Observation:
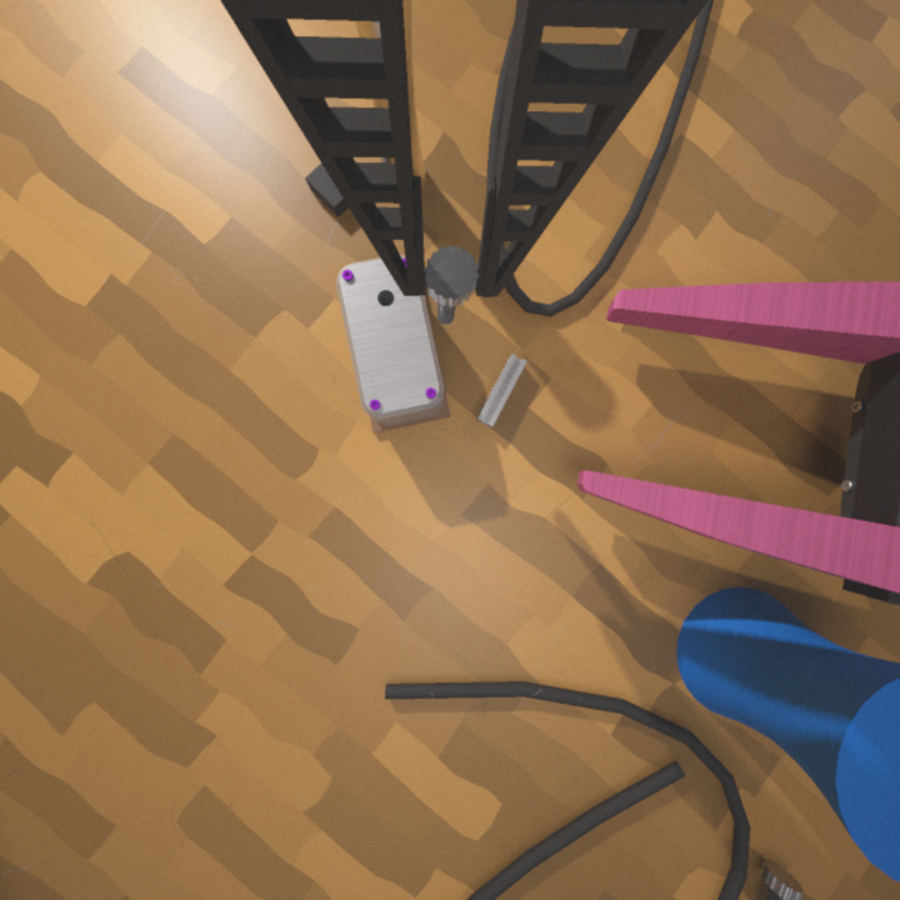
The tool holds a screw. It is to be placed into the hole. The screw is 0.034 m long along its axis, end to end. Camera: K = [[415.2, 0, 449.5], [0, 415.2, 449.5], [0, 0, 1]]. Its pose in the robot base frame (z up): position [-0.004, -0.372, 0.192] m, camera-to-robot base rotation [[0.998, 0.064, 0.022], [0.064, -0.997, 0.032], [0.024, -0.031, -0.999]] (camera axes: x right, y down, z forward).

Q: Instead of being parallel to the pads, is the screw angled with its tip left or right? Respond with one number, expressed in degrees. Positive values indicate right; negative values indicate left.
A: -2
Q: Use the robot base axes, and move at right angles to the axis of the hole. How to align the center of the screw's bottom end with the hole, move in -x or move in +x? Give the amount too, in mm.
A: 24 mm -x
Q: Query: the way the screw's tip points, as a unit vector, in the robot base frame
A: [-0.04, 0.01, -1.00]
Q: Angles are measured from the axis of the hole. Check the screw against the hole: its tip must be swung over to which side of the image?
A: Right
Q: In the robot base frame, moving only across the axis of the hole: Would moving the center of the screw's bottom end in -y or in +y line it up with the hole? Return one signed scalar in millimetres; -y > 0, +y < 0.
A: -12
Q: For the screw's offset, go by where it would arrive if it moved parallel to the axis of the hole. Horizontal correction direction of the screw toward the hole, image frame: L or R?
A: L
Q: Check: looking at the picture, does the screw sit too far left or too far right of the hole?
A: Too far right
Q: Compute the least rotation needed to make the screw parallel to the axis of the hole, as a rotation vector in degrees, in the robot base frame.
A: [0, -2, 0]
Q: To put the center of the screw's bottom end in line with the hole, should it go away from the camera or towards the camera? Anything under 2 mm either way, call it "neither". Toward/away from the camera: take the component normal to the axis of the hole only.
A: Away
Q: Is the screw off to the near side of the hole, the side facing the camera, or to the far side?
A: near
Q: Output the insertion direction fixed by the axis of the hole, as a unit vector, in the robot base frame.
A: [0.00, 0.00, -1.00]
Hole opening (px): (385, 298)
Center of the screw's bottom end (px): (445, 316)
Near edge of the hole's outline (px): (387, 306)
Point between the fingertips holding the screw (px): (450, 290)
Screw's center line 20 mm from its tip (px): (448, 293)
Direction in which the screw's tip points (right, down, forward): [-0.06, 0.02, 1.00]
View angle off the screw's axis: 19°
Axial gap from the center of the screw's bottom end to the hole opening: 18 mm
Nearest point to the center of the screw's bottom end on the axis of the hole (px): (378, 276)
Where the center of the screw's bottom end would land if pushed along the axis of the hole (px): (444, 333)
